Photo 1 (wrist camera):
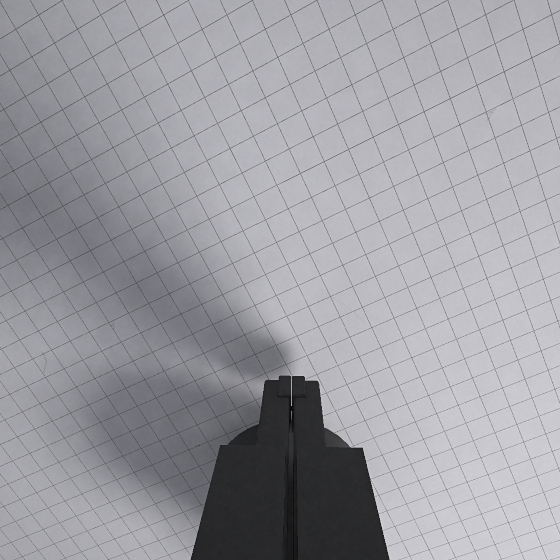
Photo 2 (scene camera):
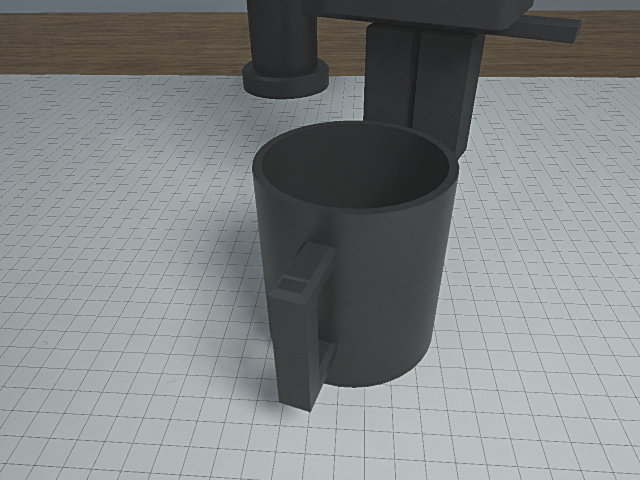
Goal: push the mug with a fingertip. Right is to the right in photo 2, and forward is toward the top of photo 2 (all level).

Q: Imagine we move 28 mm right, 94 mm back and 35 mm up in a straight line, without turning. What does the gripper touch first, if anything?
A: The mug
